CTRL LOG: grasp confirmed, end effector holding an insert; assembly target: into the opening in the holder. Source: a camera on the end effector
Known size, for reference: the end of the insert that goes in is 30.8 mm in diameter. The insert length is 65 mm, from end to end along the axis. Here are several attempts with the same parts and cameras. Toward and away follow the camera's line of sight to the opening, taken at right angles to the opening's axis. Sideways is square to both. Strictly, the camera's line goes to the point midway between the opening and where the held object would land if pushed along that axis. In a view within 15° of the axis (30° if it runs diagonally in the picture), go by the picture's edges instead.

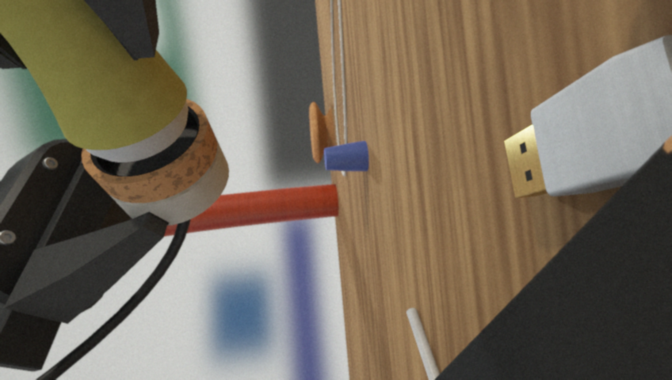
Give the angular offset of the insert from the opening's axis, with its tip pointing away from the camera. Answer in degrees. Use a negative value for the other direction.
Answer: 0
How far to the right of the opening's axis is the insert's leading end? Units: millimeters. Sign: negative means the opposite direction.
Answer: 0
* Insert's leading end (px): (141, 128)
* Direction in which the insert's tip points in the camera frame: [0.07, 0.60, 0.80]

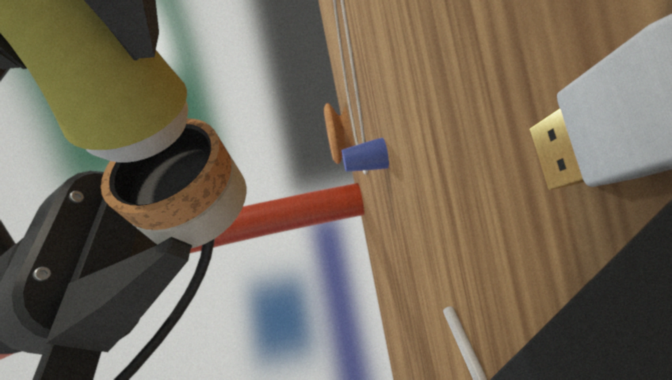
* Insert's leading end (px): (141, 128)
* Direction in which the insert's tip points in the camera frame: [0.07, 0.60, 0.80]
